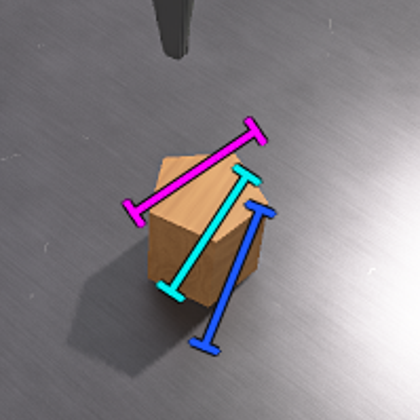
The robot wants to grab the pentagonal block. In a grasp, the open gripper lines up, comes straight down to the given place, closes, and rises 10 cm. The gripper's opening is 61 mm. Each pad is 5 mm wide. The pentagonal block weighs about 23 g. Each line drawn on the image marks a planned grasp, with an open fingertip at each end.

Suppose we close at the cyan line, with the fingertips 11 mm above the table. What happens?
It's held firmly, and lifts cleanly.
